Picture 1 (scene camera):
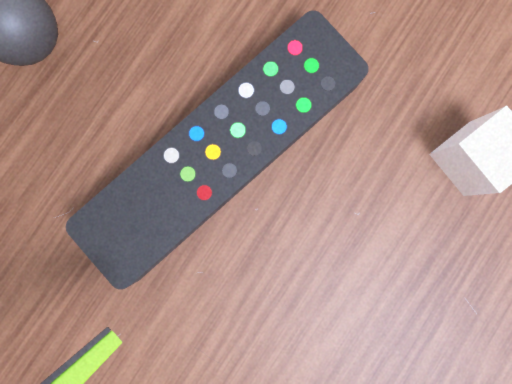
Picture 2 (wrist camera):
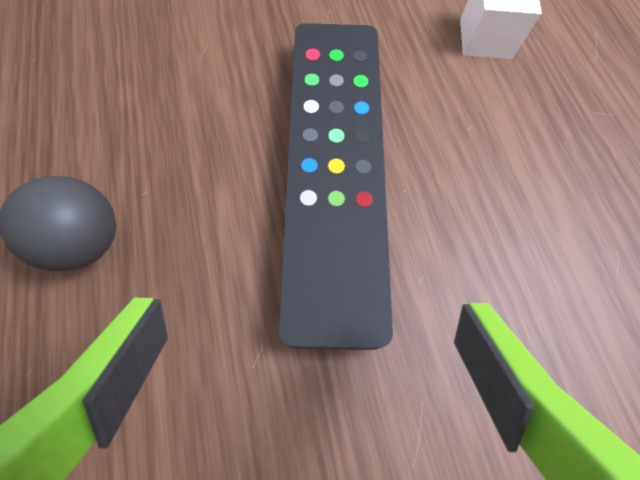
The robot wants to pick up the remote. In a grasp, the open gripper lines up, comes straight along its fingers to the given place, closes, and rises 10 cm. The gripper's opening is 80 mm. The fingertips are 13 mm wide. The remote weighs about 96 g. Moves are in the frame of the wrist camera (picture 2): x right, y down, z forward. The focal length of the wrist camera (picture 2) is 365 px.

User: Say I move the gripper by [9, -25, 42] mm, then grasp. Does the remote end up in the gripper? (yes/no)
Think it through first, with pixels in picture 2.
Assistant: Open fingertips: [234, 231] and [440, 235]
Their height above the table: 27 mm
Way in: clear.
Between the pads: nothing. They close 6 mm short of it.
Answer: no

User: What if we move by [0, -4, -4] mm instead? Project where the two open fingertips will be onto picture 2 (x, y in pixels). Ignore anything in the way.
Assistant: [157, 306] and [463, 310]

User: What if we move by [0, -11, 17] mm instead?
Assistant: [188, 273] and [438, 278]
